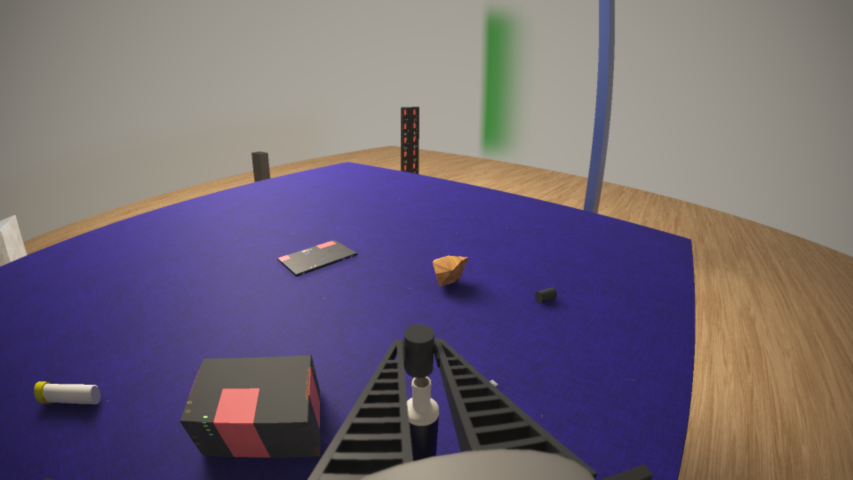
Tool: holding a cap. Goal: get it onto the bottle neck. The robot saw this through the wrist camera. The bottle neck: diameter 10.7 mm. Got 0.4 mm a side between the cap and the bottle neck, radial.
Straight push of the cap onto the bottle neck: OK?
Not yet. Shift the cap 1 mm right and 3 mm closer to the camera. Then slide it straight on.
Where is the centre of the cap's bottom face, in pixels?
(419, 368)
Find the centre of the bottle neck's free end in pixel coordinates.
(421, 381)
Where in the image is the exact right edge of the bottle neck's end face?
(431, 382)
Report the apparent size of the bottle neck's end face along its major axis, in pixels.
19 px
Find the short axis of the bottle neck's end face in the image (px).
13 px
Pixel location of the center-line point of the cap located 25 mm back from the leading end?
(419, 333)
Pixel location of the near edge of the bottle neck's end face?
(421, 388)
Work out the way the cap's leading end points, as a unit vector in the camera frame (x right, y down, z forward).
[-0.01, 0.92, 0.39]
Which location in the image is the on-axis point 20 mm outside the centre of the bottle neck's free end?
(421, 355)
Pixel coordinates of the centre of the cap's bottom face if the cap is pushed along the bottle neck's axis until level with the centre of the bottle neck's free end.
(419, 378)
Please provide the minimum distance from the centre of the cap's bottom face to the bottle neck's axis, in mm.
3 mm
